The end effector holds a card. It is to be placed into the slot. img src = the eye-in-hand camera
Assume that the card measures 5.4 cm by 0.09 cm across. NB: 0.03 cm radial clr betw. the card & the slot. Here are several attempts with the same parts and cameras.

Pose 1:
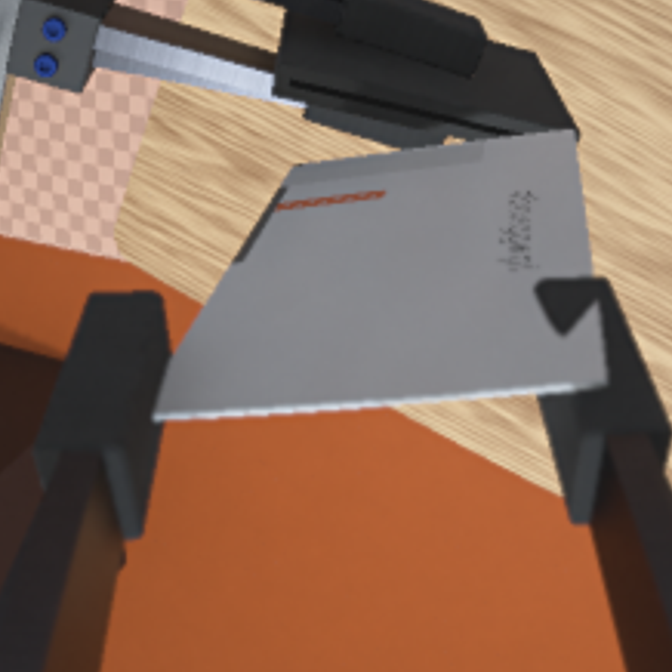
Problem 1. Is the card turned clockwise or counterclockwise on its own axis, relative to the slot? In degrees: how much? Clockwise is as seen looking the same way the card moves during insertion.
26 degrees counterclockwise

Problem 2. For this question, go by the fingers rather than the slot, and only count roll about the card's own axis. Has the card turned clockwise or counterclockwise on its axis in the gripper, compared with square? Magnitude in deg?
10 degrees counterclockwise

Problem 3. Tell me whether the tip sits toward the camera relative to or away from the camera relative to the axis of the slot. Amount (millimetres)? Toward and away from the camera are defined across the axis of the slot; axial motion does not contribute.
4.7 mm away

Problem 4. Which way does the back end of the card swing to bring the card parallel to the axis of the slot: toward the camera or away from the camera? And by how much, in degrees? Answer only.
8 degrees away
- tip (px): (431, 148)

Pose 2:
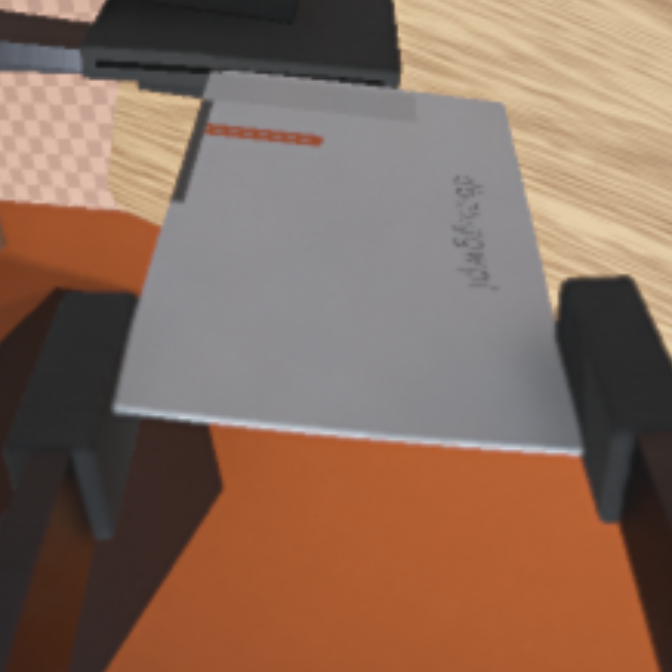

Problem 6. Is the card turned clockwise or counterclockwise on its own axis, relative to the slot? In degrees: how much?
1 degree clockwise

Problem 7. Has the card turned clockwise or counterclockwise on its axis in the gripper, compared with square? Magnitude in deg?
8 degrees clockwise

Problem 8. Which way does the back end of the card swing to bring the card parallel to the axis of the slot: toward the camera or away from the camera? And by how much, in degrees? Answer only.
0 degrees
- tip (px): (358, 86)
